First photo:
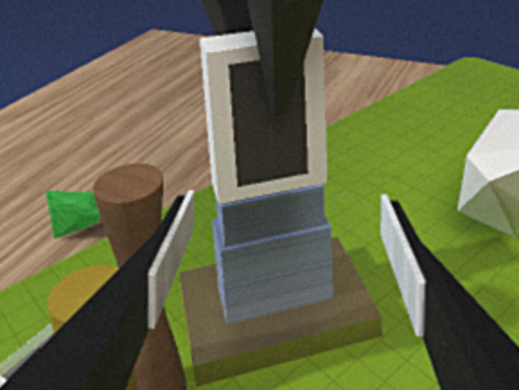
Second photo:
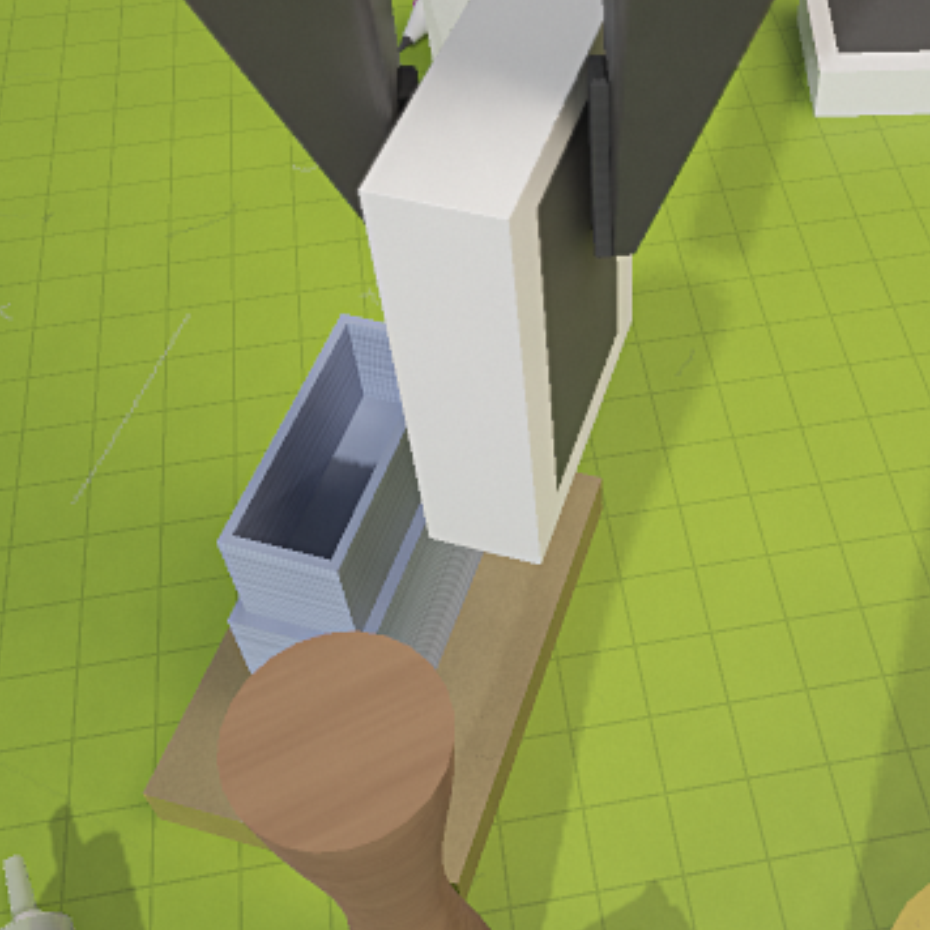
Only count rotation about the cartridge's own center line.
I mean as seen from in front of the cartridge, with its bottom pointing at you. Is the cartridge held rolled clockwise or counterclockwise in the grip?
Counterclockwise

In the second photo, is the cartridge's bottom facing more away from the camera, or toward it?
Away
